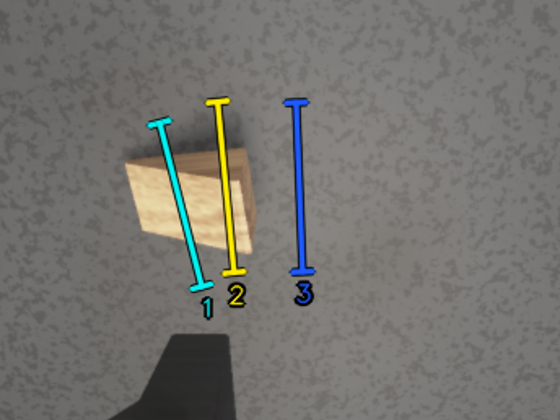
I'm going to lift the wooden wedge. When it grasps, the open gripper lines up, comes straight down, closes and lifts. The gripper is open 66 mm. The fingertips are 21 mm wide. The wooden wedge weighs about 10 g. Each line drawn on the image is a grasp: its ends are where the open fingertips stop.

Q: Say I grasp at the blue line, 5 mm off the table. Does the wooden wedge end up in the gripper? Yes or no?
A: No
